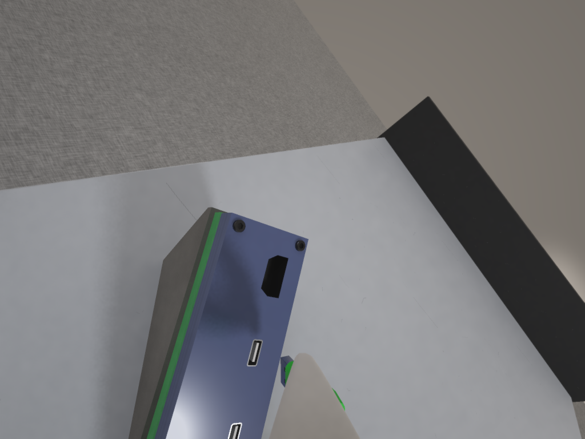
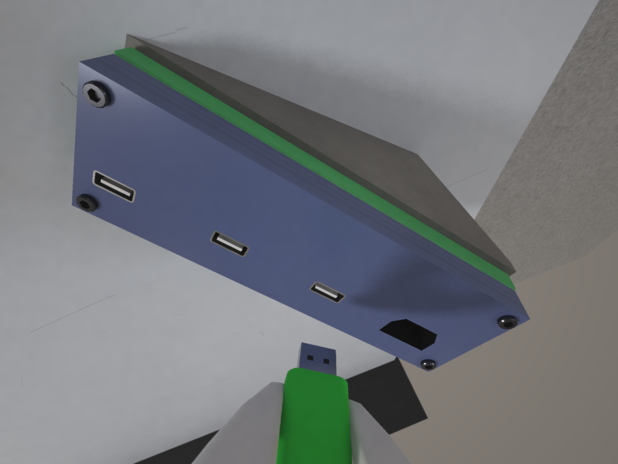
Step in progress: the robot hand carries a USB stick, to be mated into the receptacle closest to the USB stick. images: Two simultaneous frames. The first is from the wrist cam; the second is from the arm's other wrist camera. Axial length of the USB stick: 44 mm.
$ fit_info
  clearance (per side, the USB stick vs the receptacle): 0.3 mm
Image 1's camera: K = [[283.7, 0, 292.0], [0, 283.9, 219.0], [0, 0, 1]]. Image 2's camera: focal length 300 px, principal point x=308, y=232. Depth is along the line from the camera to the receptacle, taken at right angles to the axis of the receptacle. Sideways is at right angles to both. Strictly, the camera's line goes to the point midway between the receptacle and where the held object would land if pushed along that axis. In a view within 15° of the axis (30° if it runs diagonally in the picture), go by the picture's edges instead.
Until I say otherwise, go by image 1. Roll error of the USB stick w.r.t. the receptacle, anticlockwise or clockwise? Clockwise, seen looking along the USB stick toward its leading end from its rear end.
Anticlockwise
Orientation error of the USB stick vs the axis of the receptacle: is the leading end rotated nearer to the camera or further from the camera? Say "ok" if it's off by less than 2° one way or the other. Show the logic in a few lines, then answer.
If it were straight, the USB stick would be seen about 42° from end-on
It's seen about 34° from end-on
Its rear end leans 42 - 34 = 8° nearer to the camera, so its leading end points further from the camera
Answer: Further
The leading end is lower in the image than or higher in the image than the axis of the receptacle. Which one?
Higher
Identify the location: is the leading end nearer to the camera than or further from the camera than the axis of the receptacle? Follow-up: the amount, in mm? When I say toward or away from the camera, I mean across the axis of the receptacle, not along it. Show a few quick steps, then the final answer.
Image 1: leading end at x=284, y=368, receptacle at x=254, y=352
Image 2: leading end at x=317, y=350, receptacle at x=327, y=292
Let g be the gap along the axis, d the offset away from image 1's camera, and s the offset downward in image 1
s ≈ -2.7 mm
In image 1 it looks 15.9 mm out along the axis: 0.59 g + 0.81 d + 0.01 s = 15.9
In image 2 it looks -1.4 mm across the axis (right is positive): -0.82 d - 0.58 s = -1.4
Solving: g = 22.0 mm, d = 3.6 mm
Answer: Further, 3.6 mm
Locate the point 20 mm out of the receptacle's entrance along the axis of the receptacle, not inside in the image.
x=274, y=368
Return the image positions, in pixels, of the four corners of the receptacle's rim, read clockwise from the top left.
x=254, y=340, x=261, y=340, x=255, y=365, x=247, y=365
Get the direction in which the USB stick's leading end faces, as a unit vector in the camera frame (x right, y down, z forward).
[-0.40, 0.03, 0.91]
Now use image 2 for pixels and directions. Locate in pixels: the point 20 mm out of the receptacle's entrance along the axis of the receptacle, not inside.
x=322, y=338
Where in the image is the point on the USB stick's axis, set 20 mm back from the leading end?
x=314, y=407
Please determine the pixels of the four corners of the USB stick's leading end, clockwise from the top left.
x=301, y=341, x=336, y=349, x=332, y=358, x=298, y=350
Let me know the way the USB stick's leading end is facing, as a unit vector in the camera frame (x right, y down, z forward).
[0.06, -0.45, 0.89]
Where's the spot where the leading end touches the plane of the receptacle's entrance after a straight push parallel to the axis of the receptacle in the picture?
x=323, y=299
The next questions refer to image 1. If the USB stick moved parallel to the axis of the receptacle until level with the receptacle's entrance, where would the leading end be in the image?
x=262, y=351
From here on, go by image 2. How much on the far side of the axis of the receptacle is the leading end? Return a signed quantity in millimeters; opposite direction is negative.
4.3
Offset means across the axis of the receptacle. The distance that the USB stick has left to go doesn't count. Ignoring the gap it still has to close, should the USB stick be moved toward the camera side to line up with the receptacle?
Yes
